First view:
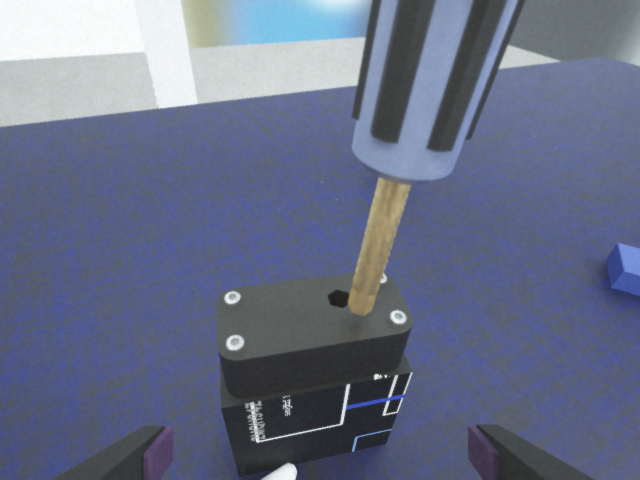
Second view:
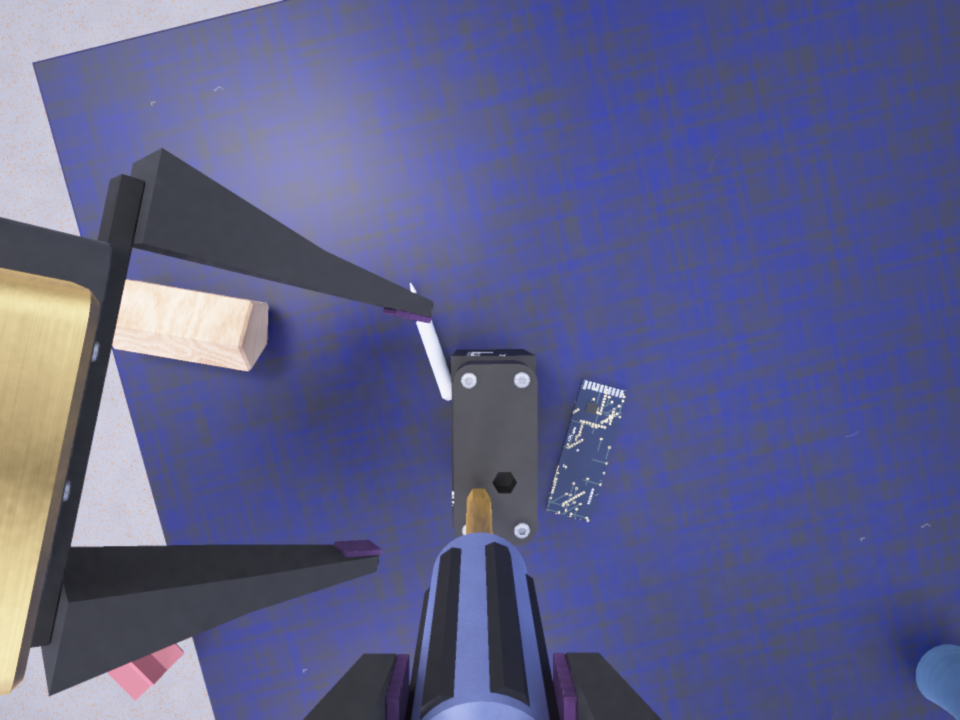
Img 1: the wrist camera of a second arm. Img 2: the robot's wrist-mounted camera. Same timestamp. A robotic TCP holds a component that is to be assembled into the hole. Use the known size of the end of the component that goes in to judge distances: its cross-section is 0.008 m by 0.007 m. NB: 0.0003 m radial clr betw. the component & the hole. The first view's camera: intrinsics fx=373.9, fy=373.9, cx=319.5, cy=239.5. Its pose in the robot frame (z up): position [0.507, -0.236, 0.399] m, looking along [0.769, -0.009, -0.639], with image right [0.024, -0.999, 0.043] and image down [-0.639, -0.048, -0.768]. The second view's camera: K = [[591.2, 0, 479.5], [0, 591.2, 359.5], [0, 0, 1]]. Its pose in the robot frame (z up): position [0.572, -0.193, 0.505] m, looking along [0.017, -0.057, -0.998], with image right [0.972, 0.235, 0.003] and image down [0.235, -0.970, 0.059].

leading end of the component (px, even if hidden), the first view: [359, 307]
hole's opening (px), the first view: [339, 298]
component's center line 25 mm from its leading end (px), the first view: [376, 248]
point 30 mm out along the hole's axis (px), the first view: [347, 230]
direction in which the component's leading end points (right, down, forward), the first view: [-0.12, 0.78, 0.62]
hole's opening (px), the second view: [504, 482]
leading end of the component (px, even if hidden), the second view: [478, 497]
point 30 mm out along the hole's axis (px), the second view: [509, 509]
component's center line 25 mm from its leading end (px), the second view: [479, 529]
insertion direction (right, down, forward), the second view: [0.00, -0.06, 1.00]
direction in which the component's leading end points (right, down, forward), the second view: [-0.01, -0.14, 0.99]
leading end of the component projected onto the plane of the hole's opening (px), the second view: [478, 493]
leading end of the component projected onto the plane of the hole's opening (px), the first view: [357, 317]
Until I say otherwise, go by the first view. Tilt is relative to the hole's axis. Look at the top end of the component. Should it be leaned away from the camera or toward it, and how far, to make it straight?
Toward the camera, 2 degrees
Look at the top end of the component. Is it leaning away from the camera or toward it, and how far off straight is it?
Away from the camera, 2 degrees
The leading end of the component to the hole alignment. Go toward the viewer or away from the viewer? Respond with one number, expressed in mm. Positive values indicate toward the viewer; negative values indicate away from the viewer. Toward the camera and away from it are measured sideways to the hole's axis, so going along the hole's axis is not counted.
-7.0
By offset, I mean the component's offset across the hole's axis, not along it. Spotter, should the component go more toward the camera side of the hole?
No
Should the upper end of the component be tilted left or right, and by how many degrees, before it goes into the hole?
Left, 4 degrees
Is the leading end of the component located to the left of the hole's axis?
no
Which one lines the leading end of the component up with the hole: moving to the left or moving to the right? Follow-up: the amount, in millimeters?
7.0 mm left
